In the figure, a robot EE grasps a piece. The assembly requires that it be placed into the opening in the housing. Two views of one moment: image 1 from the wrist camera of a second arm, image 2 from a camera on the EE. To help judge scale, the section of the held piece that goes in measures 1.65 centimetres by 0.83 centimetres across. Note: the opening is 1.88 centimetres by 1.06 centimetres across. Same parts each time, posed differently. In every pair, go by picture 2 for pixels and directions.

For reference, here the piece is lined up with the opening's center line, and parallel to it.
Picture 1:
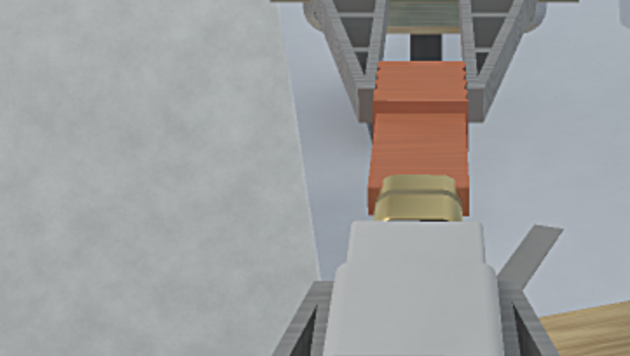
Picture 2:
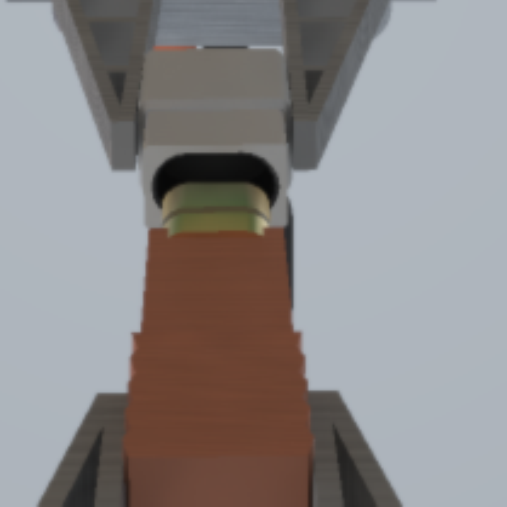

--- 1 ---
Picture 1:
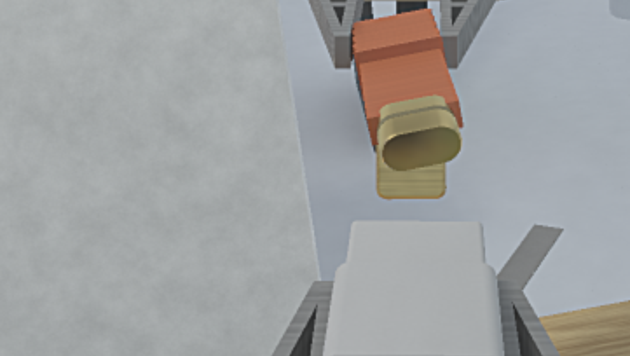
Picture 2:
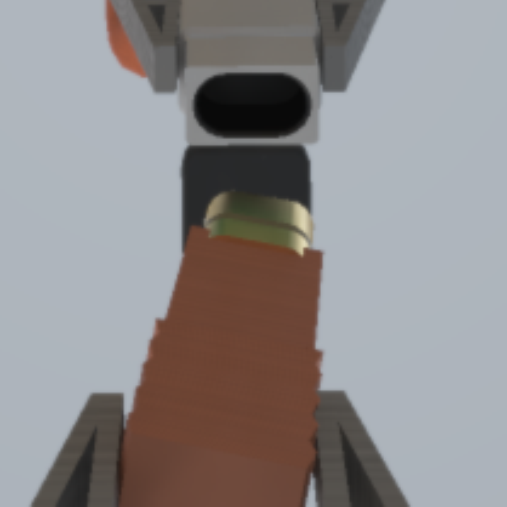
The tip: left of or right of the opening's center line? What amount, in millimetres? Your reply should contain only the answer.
right, 0.1 mm
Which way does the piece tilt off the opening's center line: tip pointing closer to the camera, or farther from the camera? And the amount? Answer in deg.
farther, 3 degrees
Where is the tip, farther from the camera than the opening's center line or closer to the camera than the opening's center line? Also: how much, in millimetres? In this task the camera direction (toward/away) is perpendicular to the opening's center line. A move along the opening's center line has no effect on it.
farther, 7.2 mm
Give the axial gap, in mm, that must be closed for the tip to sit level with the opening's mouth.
26.9 mm

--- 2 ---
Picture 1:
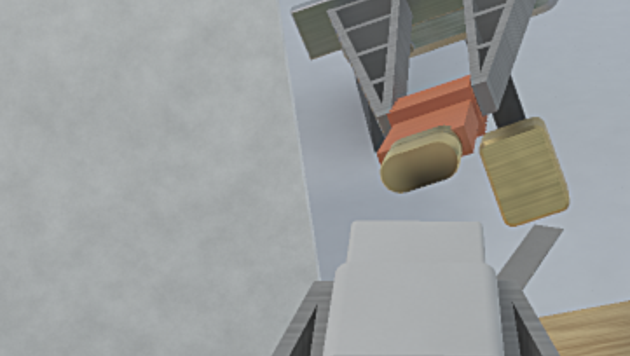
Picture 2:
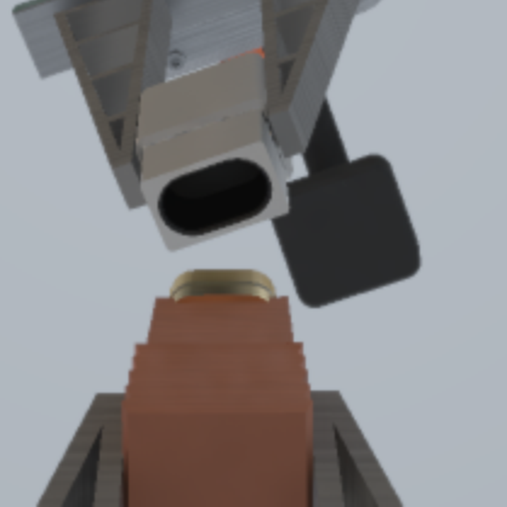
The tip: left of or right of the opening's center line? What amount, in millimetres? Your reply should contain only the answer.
right, 1.0 mm
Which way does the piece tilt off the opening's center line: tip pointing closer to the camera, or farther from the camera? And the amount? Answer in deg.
farther, 16 degrees
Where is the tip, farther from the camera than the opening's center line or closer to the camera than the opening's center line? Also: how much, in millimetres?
farther, 2.7 mm
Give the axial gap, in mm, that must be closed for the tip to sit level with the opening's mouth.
27.3 mm
